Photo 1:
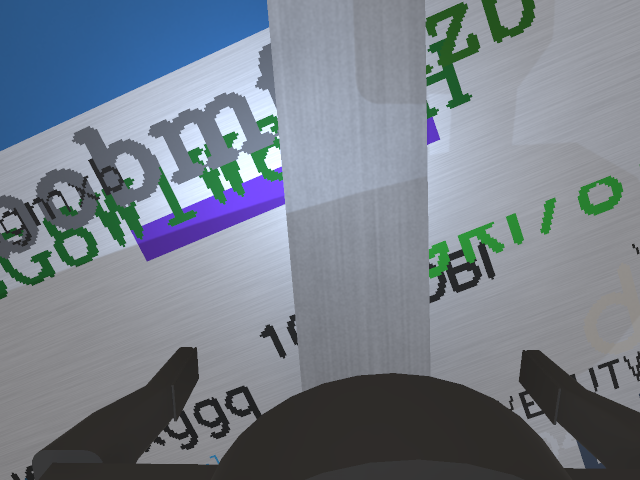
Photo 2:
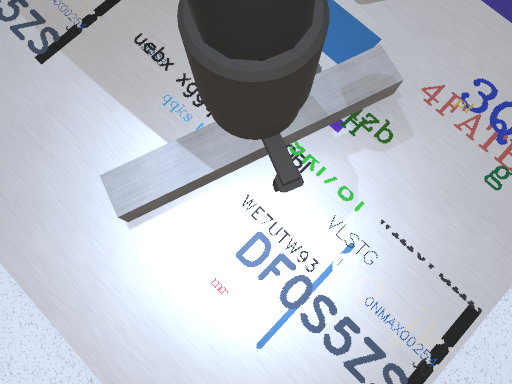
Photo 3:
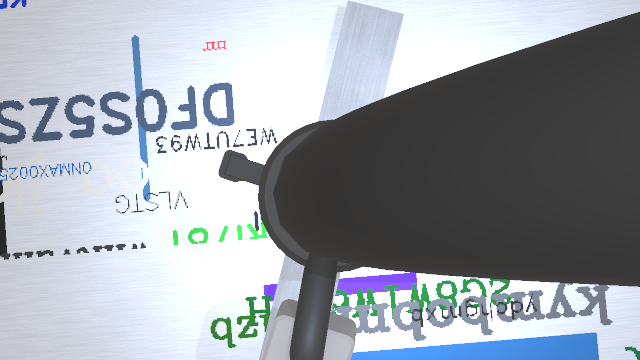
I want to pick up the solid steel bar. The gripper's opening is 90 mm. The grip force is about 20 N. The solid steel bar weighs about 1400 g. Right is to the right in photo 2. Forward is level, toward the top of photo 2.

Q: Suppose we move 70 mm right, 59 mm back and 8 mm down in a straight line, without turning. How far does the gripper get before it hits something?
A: About 33 mm
